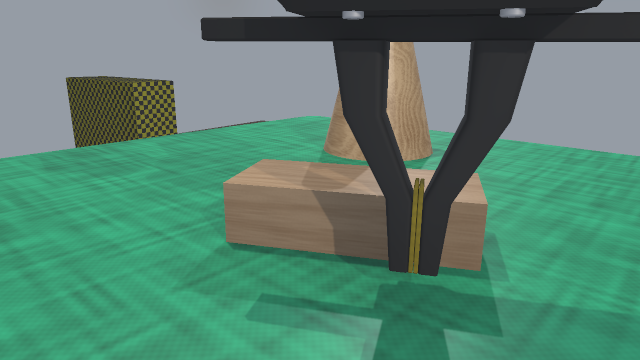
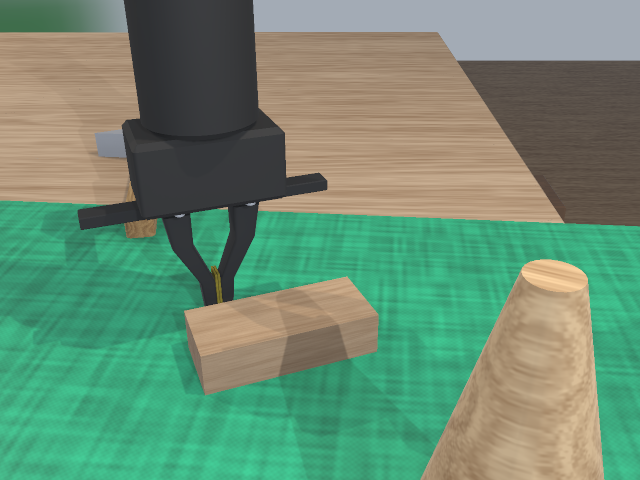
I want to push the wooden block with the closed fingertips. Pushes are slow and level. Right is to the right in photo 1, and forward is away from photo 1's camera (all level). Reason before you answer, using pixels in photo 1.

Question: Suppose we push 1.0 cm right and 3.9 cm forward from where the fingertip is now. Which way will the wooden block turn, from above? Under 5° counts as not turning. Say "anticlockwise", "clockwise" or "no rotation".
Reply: Center of mass: [355, 206]
Path: [413, 265] to [419, 218]
Looking along the push, its line passes 2.4 cm right of the center of mass.
Pushing on the right turns it counterclockwise.
Answer: anticlockwise
